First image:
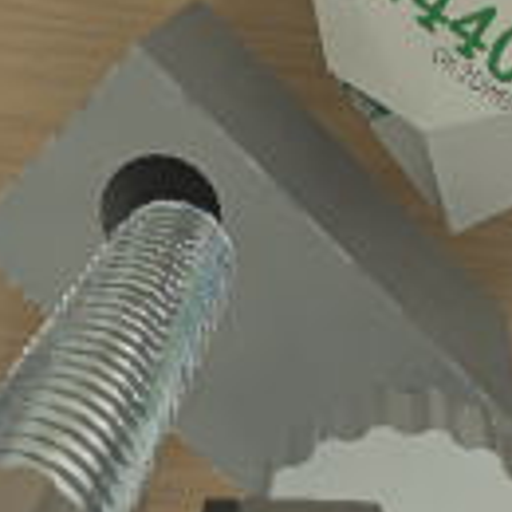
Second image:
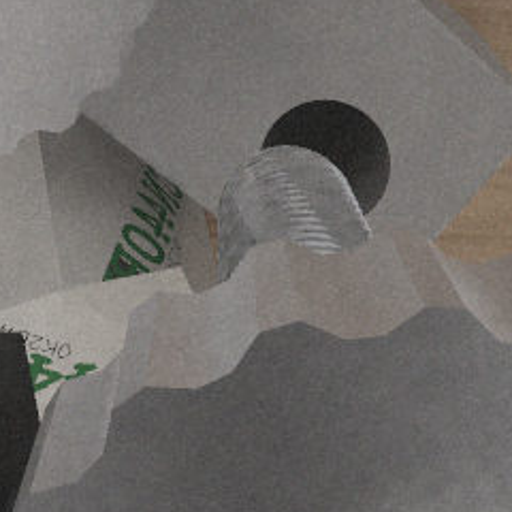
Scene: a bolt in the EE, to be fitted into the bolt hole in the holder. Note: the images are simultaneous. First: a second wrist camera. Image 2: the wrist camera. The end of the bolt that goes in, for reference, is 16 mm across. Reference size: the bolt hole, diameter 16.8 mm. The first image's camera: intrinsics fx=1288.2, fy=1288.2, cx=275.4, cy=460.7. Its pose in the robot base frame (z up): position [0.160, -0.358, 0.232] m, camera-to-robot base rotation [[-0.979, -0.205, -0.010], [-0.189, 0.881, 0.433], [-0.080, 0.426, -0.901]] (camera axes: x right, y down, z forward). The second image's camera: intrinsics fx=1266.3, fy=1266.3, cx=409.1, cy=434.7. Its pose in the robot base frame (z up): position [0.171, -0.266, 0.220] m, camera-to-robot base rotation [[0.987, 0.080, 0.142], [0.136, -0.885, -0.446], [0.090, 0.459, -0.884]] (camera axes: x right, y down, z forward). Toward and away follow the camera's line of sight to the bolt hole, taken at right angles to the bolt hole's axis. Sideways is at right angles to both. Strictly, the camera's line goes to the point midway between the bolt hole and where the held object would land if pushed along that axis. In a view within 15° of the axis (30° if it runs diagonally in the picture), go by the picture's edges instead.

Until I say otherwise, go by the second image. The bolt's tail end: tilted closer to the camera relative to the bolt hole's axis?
yes

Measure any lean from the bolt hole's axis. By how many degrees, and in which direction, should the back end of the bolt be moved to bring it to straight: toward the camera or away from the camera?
4°, away from the camera

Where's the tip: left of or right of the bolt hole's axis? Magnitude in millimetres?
4.9 mm left

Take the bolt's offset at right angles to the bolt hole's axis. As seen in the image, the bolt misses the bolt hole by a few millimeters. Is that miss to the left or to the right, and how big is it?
To the left, 4.9 mm

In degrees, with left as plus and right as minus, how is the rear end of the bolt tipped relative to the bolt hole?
-3°
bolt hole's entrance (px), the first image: (160, 216)
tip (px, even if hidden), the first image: (174, 260)
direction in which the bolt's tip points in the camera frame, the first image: [0.13, -0.48, 0.87]
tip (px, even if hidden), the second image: (287, 212)
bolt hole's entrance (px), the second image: (325, 165)
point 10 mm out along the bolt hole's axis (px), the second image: (327, 188)
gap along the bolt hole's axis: 19.5 mm
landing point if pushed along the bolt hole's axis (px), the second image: (286, 166)
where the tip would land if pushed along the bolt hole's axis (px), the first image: (196, 219)

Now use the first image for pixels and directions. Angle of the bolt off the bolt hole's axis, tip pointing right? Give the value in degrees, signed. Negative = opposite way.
1
